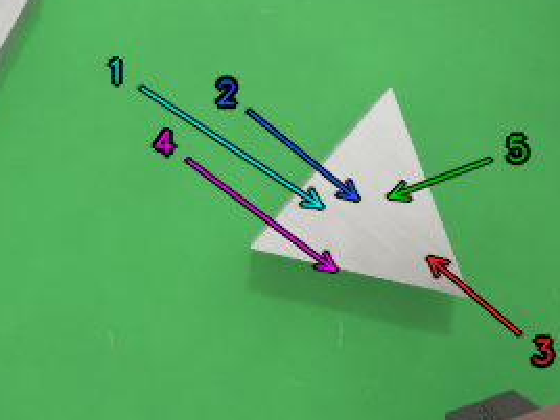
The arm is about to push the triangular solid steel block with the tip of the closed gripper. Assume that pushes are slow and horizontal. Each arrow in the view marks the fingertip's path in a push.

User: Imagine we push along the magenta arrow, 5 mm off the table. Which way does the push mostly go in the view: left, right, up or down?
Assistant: right

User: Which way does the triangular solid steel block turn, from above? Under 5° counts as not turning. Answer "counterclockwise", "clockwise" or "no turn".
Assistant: counterclockwise
